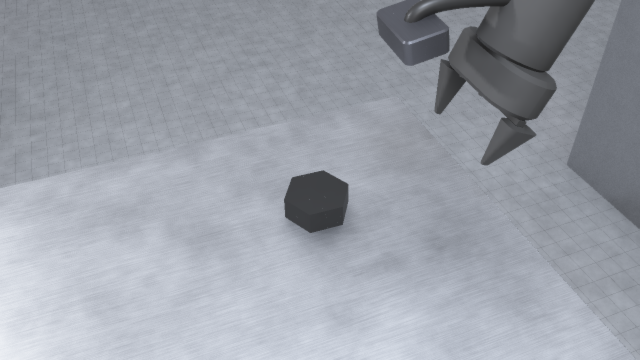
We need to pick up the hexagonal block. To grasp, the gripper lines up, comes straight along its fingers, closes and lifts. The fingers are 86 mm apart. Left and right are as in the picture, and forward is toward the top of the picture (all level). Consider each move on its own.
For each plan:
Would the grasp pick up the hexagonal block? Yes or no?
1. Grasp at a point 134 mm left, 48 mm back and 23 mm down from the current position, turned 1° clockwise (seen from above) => No
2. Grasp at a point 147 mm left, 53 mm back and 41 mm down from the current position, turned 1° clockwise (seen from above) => Yes
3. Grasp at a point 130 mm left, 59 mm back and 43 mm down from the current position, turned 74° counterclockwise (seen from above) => Yes
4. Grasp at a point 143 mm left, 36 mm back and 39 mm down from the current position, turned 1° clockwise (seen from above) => Yes
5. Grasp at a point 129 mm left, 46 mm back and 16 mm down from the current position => No
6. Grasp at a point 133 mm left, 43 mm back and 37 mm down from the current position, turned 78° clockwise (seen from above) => Yes
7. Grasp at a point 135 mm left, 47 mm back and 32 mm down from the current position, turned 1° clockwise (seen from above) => Yes
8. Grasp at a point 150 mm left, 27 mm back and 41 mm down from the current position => No
